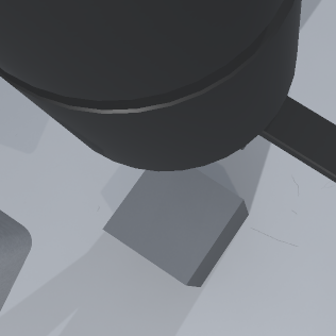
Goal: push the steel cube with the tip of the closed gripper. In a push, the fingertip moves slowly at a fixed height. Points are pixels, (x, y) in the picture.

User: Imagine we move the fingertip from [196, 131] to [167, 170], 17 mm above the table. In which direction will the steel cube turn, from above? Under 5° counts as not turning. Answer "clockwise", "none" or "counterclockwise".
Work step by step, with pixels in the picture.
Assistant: In the picture, it goes mostly down.
The center of mass is at [182, 221].
The push's line passes left of the center of mass.
Pushing down, left of the center of mass, turns it counterclockwise.
Answer: counterclockwise
